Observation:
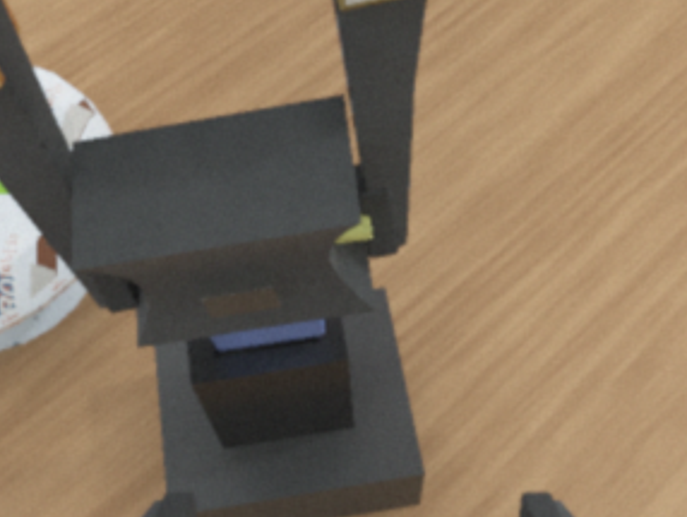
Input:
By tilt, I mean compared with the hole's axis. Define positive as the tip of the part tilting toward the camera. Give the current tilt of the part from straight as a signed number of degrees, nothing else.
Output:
-2
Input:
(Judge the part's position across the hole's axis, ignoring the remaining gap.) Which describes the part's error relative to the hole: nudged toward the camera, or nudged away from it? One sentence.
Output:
It's nudged toward the camera.
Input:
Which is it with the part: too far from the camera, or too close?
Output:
Too close to the camera, 1.0 mm.
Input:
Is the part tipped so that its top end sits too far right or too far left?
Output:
left
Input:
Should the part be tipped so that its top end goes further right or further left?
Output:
right
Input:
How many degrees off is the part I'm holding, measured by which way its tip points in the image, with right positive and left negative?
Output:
5°
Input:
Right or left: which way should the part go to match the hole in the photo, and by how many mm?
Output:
Left, 1.8 mm
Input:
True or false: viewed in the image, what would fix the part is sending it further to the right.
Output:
False
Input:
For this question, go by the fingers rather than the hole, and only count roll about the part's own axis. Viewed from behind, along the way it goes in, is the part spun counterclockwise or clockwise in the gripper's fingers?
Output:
clockwise
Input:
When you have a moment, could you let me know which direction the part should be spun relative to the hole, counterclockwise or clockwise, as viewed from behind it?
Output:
Counterclockwise
